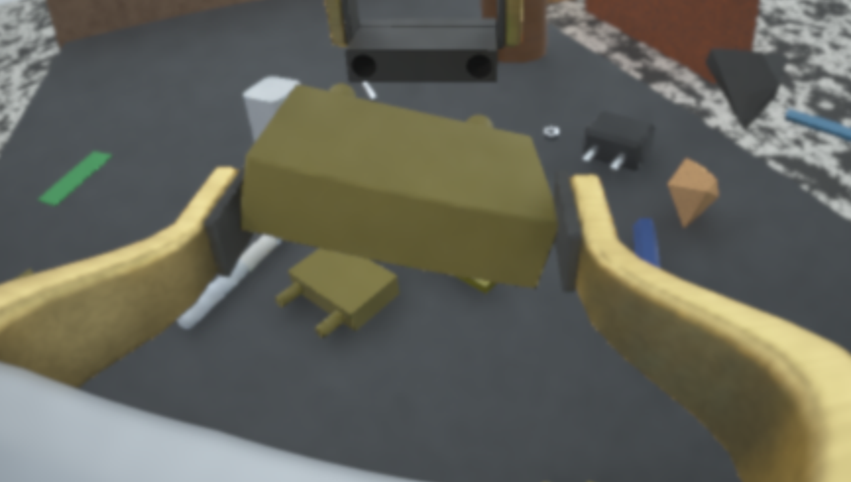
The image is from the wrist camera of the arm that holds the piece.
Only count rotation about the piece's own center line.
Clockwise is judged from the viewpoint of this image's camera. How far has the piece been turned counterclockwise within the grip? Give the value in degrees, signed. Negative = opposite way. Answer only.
-15
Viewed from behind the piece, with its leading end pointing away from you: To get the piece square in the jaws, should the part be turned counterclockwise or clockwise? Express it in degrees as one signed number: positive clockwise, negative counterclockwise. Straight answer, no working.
-15
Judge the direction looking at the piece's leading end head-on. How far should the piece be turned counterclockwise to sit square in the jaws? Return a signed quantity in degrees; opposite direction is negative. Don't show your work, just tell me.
-15
